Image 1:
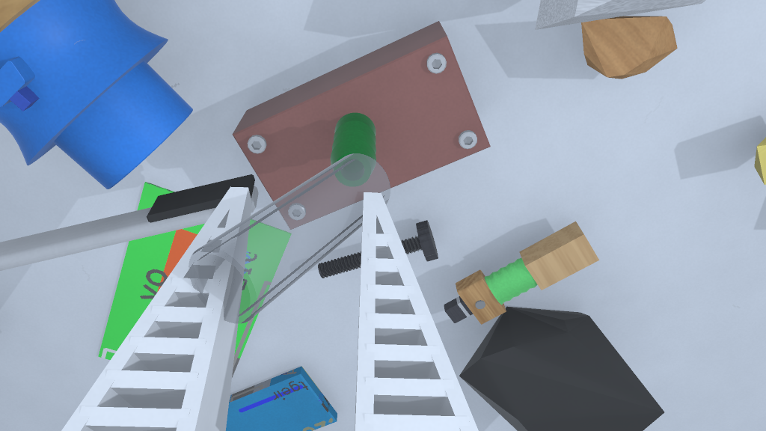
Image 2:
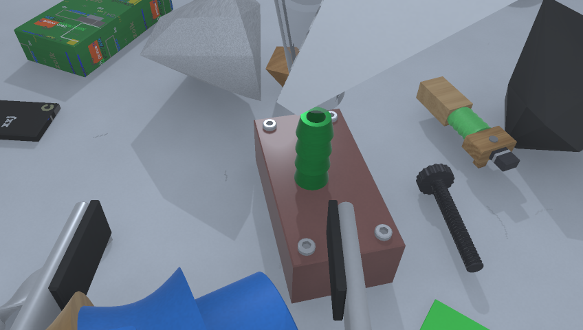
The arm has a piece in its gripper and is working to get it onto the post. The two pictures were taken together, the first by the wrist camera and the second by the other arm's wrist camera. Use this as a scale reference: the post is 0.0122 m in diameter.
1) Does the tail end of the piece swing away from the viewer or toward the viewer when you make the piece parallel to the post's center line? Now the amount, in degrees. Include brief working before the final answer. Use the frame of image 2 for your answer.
If it were straight, the piece would be seen about 54° from end-on
It's seen about 25° from end-on
Its tail end leans 54 - 25 = 29° toward the viewer, so its leading end points away from the viewer
So: Away, 29 degrees
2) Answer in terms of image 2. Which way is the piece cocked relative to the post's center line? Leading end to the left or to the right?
Right
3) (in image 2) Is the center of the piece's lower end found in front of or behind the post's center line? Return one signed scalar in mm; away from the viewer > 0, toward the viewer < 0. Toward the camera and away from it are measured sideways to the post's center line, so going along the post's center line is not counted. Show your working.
Image 2: leading end at (318, 89), post at (316, 116)
Image 1: leading end at (362, 183), post at (352, 170)
Let g be the gap along the axis, d the offset away from image 2's camera, and s the offset to the right in image 2
s ≈ 0.2 mm
In image 2 it looks 8.1 mm out along the axis: 0.77 g + 0.64 d = 8.1
In image 1 it looks 2.7 mm across the axis (right is positive): 0.98 d + 0.2 s = 2.7
Solving: g = 8.3 mm, d = 2.7 mm
So: 2.7
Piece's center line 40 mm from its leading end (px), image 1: (257, 260)
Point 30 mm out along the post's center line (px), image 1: (348, 227)
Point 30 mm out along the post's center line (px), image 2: (322, 26)
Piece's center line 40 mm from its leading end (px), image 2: (313, 8)
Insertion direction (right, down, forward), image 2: [-0.02, 0.69, 0.72]
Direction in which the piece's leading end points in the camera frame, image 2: [0.09, 0.27, 0.96]
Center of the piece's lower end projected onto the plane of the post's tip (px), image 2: (317, 111)
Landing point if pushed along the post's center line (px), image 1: (363, 169)
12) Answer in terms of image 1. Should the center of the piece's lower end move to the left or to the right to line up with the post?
Left
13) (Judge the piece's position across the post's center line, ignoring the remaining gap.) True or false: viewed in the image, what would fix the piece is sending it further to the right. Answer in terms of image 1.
False
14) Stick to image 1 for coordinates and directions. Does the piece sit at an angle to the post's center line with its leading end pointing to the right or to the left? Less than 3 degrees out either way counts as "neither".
Right
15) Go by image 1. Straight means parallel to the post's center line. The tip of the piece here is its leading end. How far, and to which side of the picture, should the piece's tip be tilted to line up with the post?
29° to the left
